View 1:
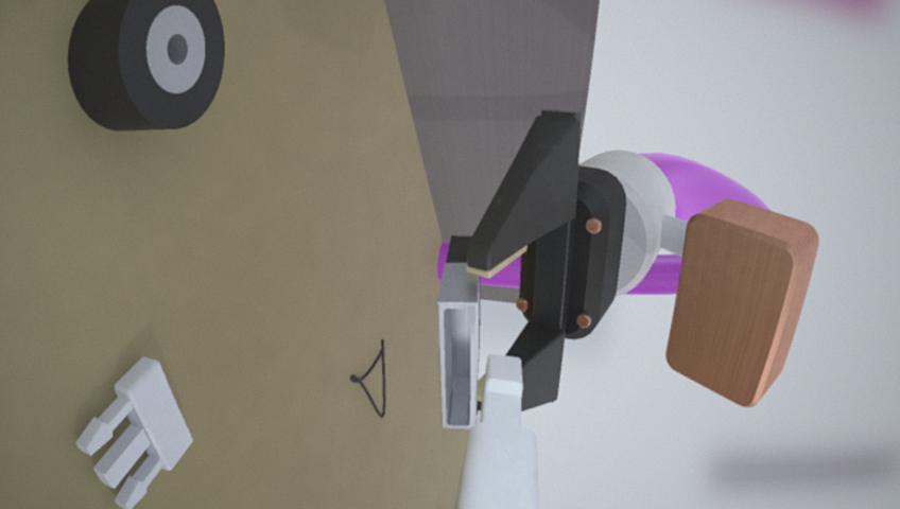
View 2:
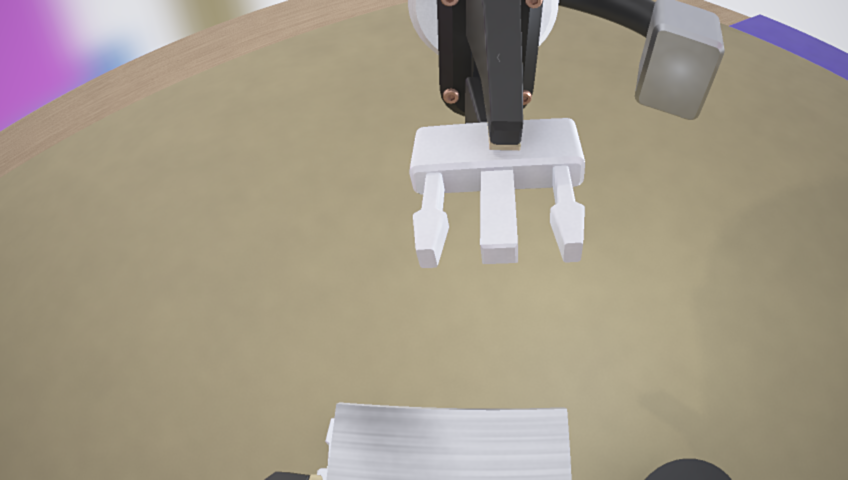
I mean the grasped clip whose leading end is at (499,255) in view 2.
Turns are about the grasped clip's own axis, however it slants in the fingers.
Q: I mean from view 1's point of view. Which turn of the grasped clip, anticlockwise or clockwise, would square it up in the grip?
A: Anticlockwise

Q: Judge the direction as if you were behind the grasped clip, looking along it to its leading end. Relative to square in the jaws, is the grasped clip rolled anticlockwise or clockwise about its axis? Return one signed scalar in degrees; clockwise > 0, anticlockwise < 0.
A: 7.4

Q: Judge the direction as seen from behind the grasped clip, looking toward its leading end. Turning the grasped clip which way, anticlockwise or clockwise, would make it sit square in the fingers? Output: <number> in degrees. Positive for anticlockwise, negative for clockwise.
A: 7.4

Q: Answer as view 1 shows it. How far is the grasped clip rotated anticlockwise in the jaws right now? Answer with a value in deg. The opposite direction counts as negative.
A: -7.4
